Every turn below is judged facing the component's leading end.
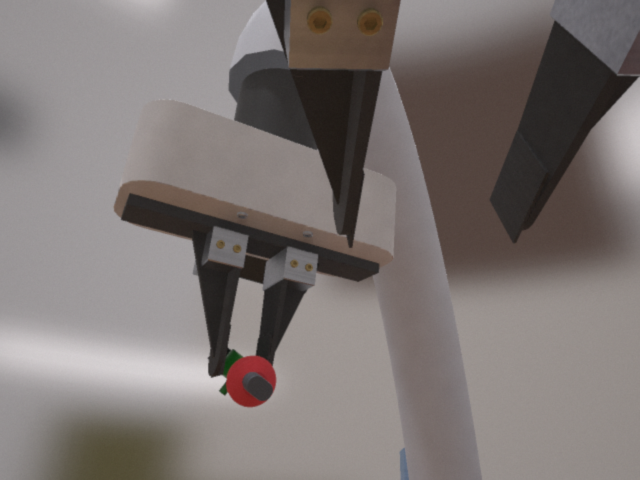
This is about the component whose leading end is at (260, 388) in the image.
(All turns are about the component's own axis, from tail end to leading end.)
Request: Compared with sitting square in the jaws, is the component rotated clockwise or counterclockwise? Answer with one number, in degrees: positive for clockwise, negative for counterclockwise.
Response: 26.3
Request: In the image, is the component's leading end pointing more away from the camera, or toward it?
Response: Toward
